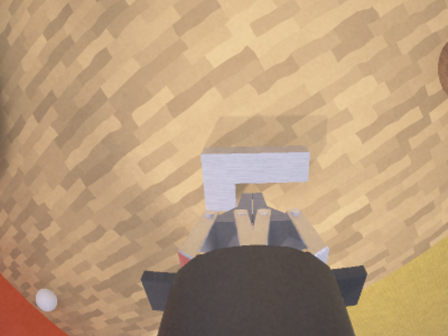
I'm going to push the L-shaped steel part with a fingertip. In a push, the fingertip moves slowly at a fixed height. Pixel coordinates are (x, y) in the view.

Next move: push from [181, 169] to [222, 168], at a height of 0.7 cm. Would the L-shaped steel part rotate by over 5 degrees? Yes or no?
No
